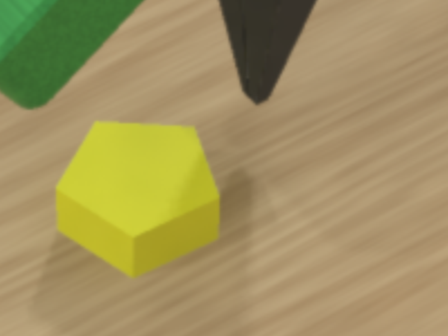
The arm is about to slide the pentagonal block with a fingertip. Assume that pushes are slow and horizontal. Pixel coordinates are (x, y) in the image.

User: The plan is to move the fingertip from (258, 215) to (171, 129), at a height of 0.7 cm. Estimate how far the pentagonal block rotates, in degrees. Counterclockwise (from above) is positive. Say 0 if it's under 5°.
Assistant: 14
